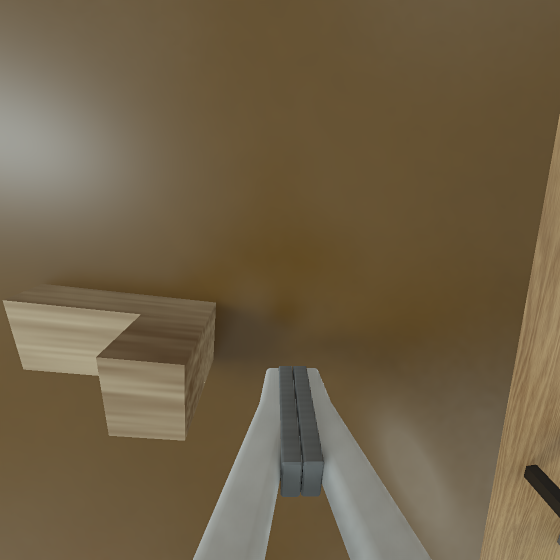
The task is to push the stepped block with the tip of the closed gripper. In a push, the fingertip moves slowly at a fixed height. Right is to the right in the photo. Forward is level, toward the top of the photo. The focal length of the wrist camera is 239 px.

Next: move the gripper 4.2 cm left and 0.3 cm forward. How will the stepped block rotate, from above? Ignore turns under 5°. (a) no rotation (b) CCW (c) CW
a

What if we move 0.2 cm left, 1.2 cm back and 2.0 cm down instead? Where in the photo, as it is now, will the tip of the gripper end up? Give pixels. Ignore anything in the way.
(283, 369)

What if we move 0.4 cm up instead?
(292, 385)

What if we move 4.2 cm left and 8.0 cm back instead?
(210, 498)
